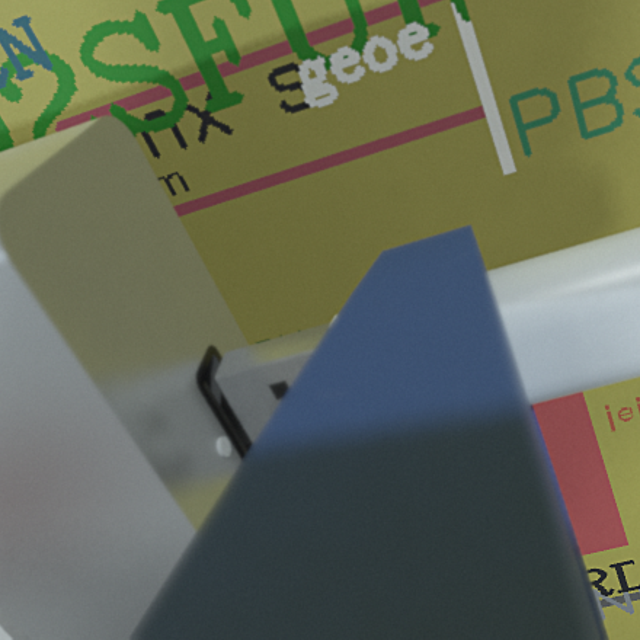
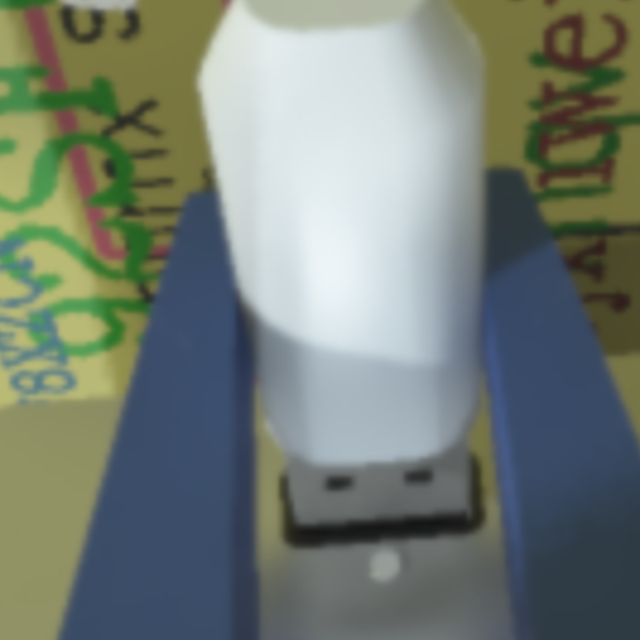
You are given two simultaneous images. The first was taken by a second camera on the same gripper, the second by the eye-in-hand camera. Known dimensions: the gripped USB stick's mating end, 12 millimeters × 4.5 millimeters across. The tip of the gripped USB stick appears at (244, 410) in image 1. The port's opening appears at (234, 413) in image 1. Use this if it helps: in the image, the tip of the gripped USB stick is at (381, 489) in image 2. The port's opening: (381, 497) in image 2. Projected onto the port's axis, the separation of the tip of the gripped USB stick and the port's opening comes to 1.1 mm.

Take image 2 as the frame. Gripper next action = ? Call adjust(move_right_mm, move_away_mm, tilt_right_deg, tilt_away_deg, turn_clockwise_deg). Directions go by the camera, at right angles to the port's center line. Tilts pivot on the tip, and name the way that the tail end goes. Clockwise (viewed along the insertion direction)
adjust(0.0, 0.0, 0, 0, 0)
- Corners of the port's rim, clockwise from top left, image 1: (213, 352), (264, 441), (255, 472), (200, 381)
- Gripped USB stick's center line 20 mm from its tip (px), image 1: (430, 360)
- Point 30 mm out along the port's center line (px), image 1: (517, 336)
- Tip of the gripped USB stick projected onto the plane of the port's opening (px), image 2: (381, 497)
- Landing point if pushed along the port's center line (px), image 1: (234, 413)
